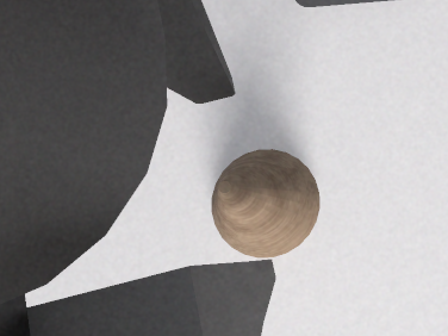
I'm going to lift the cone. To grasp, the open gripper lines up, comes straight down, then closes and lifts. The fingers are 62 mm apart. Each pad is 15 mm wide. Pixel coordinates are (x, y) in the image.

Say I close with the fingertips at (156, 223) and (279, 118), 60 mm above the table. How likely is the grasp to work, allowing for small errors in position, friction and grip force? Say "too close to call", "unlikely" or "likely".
too close to call
